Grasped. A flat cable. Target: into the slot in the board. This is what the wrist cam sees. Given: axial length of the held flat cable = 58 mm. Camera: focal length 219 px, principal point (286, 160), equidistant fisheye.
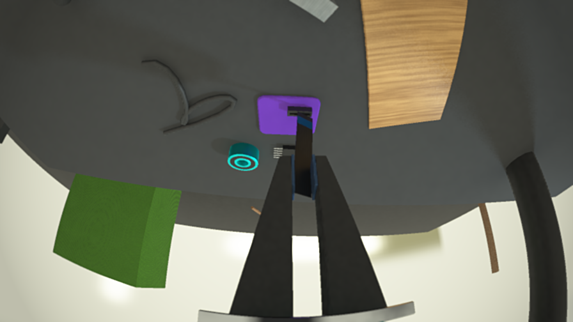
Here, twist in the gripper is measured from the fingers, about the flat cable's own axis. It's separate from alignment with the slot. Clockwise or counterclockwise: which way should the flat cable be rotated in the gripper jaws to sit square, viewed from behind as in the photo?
Counterclockwise
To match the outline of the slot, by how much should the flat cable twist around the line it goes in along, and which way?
Anticlockwise, 28.0°.
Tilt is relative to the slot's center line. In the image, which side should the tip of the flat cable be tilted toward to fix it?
Left
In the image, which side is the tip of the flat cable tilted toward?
Right
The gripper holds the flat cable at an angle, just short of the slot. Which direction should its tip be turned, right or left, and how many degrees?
Left, 3.2 degrees
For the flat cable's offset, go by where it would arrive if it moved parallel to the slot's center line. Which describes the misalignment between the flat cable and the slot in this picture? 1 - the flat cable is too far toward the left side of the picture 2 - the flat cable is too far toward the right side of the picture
2
